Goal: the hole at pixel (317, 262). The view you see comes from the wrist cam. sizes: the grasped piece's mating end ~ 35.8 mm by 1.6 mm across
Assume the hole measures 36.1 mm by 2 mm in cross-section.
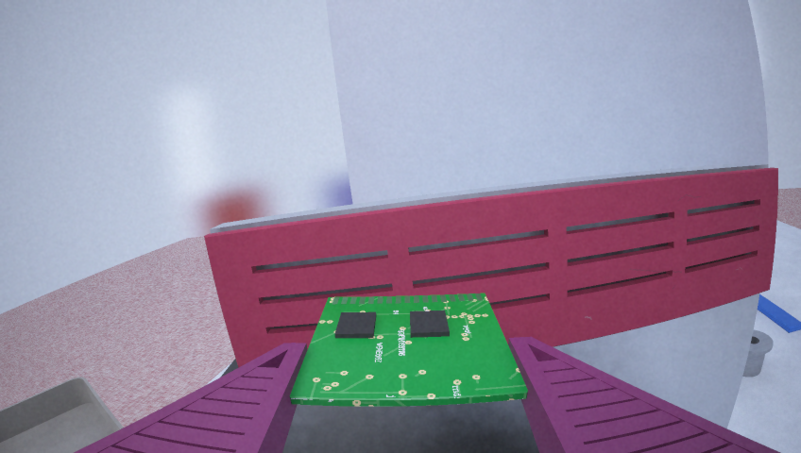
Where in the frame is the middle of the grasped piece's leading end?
[406, 298]
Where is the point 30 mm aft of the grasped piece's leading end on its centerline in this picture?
[408, 376]
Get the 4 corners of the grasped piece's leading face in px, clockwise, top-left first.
[328, 296], [484, 292], [484, 299], [329, 302]
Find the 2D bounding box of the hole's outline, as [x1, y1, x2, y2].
[251, 250, 388, 273]
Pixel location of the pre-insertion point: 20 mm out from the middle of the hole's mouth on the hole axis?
[298, 289]
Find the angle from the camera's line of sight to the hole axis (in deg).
20°
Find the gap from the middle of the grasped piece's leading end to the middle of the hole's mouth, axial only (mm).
11 mm
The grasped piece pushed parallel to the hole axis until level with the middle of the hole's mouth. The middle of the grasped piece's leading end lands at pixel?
[406, 283]
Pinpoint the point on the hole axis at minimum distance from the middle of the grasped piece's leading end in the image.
[307, 275]
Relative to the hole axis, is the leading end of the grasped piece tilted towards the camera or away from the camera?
towards
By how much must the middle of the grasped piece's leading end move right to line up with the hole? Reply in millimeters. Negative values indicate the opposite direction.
-23
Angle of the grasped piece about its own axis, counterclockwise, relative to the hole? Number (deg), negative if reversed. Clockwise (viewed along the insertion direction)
-6
